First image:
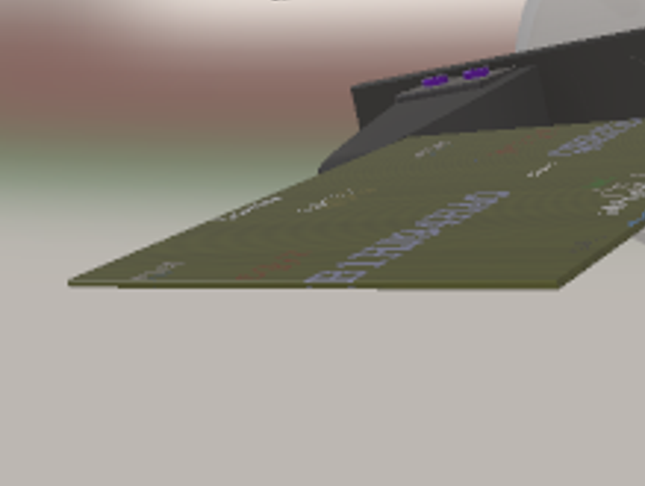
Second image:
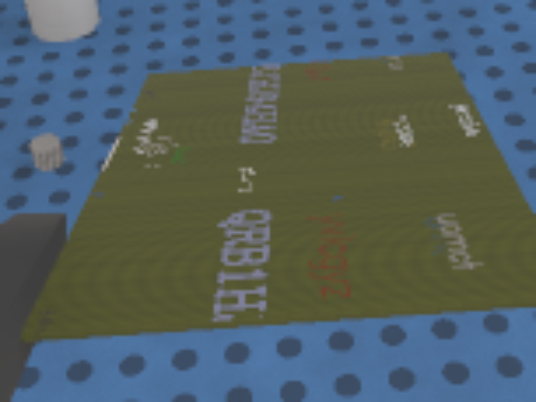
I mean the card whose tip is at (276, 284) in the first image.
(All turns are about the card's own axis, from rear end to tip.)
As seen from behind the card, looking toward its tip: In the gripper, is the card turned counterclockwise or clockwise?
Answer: Counterclockwise

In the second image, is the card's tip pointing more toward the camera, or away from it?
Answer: Away

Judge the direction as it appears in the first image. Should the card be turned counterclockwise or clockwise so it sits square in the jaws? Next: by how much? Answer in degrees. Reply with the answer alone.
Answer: 4 degrees counterclockwise

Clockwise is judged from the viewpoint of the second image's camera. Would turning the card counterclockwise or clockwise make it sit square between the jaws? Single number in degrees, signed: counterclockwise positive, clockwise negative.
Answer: -4

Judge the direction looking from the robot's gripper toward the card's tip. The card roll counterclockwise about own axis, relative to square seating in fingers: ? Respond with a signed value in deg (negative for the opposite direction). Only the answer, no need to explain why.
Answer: 4
